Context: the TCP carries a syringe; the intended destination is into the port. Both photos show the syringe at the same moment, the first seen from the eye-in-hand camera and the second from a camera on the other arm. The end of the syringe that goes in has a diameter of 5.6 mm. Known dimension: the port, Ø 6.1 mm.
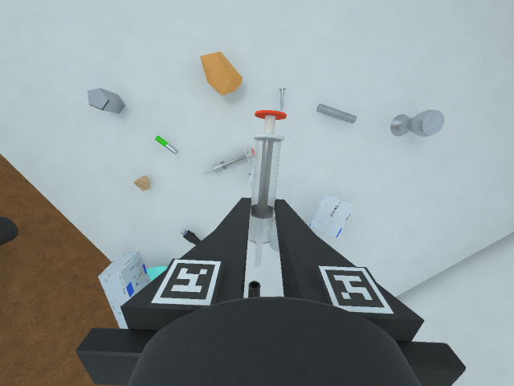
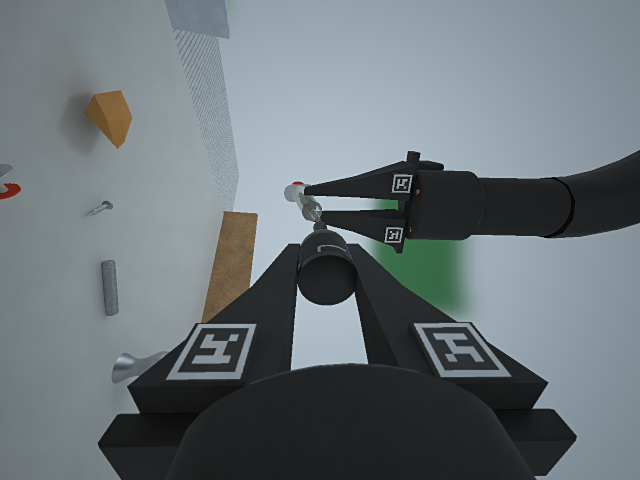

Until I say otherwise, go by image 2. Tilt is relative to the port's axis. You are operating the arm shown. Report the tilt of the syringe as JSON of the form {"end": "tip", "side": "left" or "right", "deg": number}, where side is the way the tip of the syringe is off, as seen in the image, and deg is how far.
{"end": "tip", "side": "right", "deg": 10}
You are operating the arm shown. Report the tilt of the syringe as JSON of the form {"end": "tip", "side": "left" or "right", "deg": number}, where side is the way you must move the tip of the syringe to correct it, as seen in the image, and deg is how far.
{"end": "tip", "side": "left", "deg": 10}
